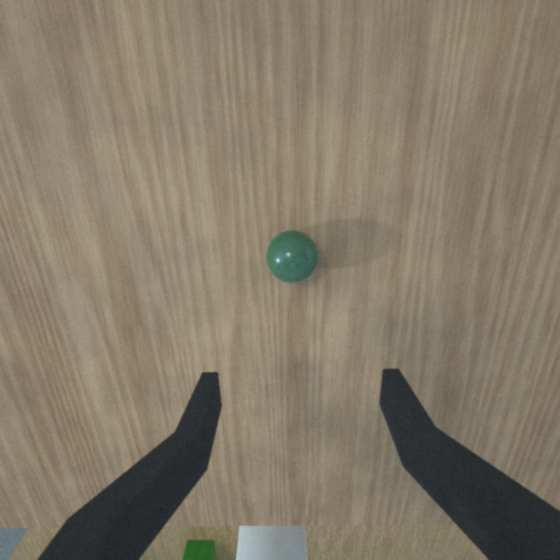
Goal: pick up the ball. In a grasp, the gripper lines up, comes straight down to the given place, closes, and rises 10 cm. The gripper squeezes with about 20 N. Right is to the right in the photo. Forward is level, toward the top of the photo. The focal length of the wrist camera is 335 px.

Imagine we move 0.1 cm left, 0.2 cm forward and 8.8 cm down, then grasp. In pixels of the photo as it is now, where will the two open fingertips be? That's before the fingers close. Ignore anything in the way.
(243, 287) and (338, 285)

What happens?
It slips out as the fingers close.
